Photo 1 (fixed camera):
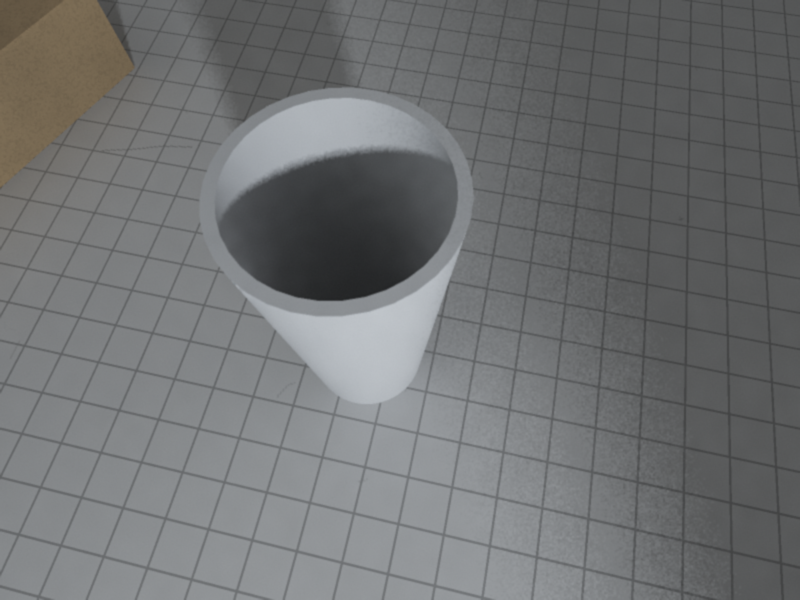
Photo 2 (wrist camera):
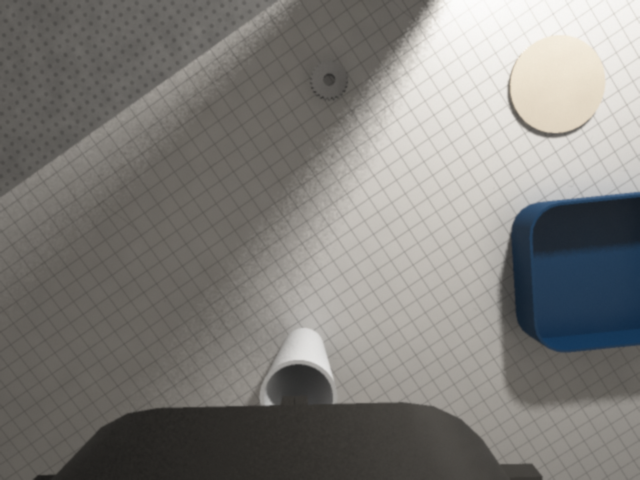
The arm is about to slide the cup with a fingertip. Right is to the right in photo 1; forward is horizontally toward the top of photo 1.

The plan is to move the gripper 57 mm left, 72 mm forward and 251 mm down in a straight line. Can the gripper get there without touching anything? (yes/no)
no
